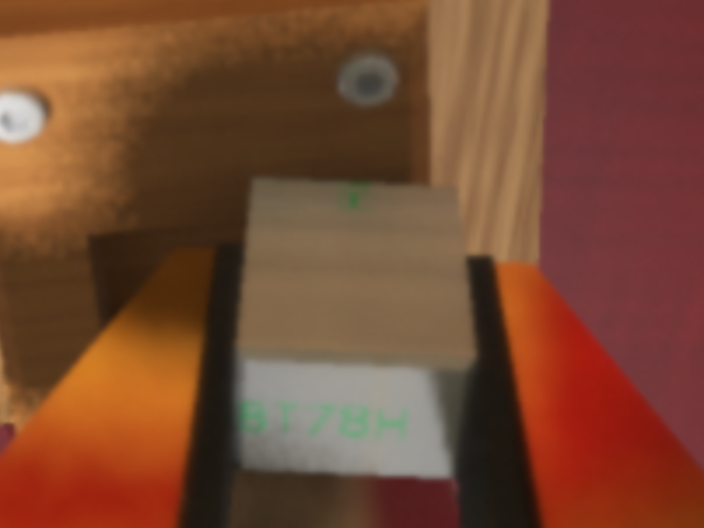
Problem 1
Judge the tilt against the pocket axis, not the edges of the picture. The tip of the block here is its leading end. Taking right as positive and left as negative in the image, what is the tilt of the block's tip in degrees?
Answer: 7°
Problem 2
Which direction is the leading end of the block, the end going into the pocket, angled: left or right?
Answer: right
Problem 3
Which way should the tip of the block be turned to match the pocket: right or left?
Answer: Left
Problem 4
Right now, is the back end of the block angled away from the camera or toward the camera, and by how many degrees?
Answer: Toward the camera, 3 degrees
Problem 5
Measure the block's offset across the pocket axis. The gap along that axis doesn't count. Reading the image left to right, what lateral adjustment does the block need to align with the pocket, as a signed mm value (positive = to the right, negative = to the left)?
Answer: -11.6 mm
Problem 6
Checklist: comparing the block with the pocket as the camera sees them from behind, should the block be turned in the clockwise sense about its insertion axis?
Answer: No
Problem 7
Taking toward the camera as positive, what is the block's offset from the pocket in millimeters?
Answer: 5.9 mm
